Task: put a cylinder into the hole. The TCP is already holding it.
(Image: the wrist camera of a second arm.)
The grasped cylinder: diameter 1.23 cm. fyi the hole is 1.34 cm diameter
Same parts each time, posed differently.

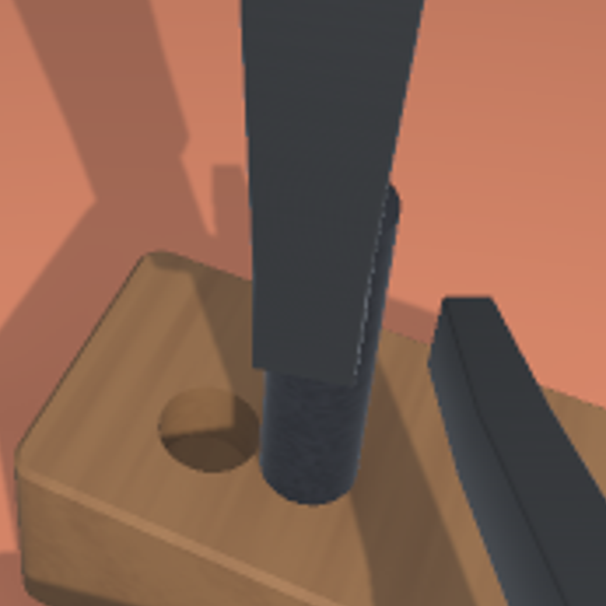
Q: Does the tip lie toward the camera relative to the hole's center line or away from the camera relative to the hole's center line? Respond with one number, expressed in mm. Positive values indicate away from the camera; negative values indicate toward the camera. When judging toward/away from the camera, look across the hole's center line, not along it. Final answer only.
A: -2.5

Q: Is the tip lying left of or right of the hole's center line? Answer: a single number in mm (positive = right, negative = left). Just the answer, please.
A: 13.1

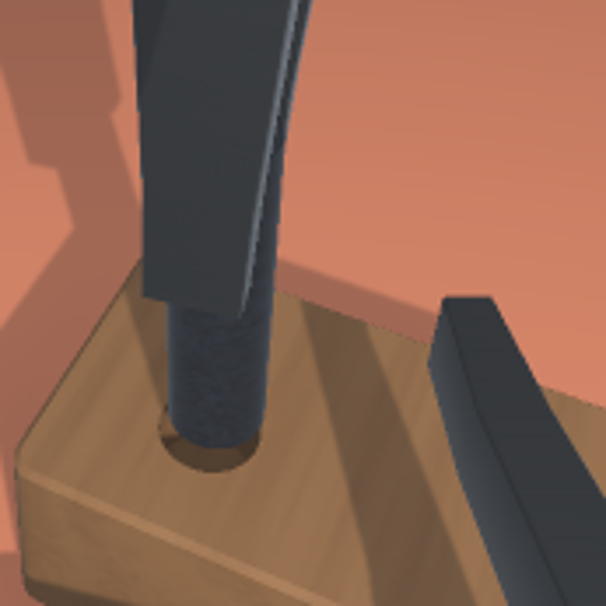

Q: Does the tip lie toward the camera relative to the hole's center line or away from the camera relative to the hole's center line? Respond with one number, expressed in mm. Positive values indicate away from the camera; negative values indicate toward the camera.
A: -0.1

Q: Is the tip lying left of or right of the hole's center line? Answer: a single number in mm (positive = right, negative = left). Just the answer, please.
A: 0.5

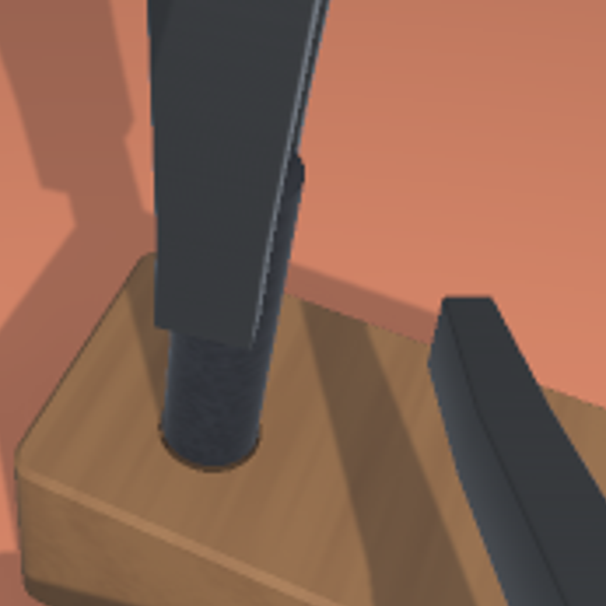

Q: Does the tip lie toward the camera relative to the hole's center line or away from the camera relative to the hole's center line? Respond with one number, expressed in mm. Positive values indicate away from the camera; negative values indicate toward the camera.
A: 0.0

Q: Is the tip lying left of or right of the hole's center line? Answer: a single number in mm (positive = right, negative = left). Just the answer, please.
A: 0.0

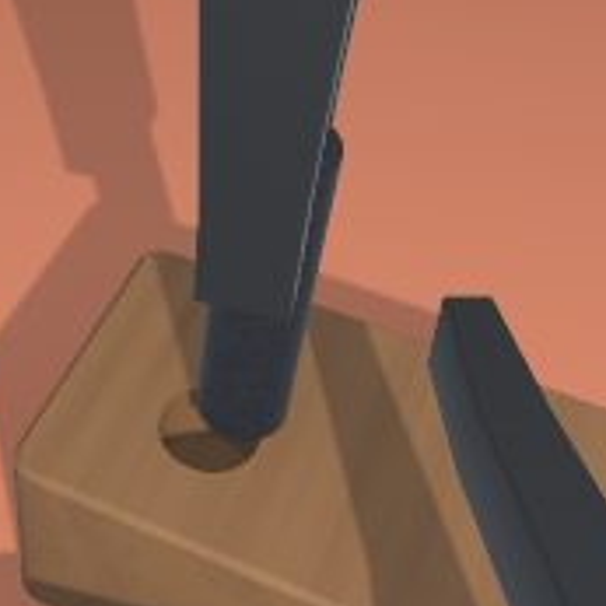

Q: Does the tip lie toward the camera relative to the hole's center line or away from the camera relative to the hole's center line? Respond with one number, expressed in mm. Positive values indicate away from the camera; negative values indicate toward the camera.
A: 4.5

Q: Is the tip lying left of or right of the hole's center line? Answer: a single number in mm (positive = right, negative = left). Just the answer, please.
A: 3.6

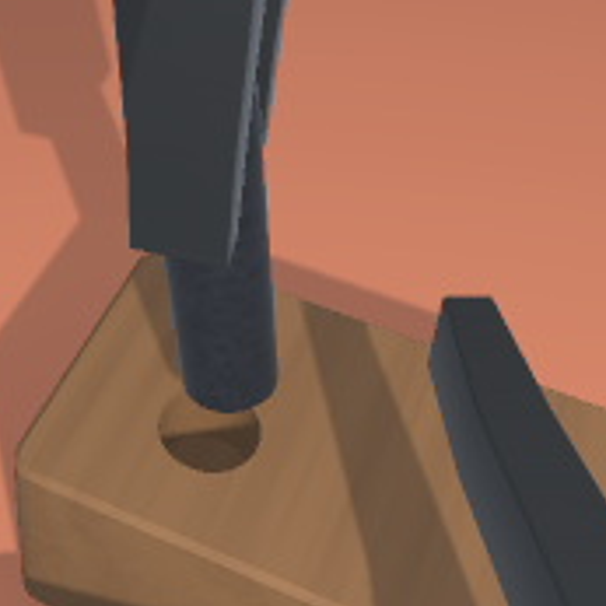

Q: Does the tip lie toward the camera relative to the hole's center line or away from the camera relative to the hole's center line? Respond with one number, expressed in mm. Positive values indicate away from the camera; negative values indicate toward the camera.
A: 3.2

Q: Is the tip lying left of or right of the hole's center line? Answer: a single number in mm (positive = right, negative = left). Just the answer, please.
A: 1.6

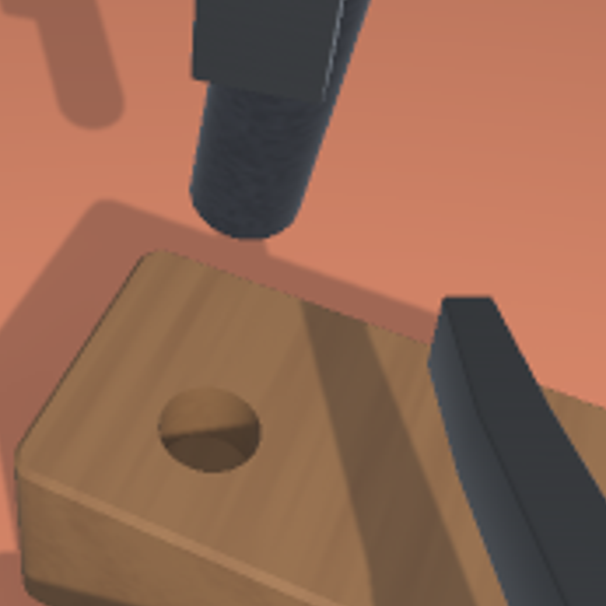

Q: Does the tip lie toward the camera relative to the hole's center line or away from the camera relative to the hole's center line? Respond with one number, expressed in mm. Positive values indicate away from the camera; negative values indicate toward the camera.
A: 4.3

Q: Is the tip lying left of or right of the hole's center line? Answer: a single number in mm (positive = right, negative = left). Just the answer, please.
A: 0.4

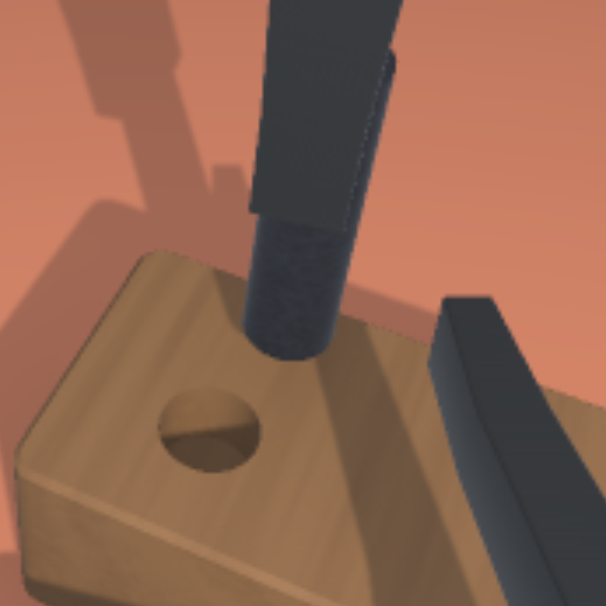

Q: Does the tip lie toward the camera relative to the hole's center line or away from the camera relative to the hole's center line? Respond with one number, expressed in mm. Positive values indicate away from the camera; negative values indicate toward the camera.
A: 14.8

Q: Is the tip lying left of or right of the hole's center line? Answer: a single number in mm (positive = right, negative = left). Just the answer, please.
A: 7.8

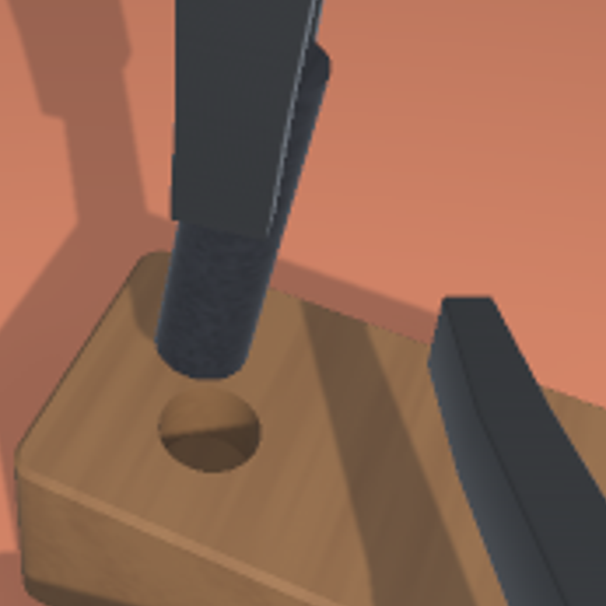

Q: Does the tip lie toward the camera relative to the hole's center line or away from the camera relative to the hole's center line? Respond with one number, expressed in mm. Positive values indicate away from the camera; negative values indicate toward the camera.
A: 7.0

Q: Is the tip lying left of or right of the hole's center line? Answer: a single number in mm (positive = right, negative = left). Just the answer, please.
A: -2.4
